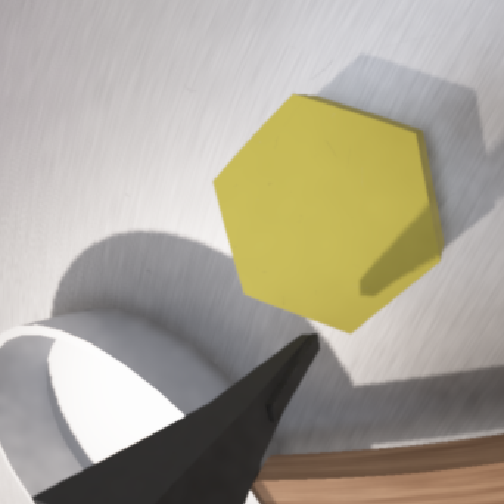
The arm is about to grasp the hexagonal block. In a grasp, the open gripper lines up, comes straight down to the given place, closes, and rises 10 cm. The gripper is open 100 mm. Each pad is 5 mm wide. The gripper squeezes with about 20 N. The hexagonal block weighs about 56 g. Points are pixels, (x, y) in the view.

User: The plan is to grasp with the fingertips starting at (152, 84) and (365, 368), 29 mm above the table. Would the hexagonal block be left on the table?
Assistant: Yes
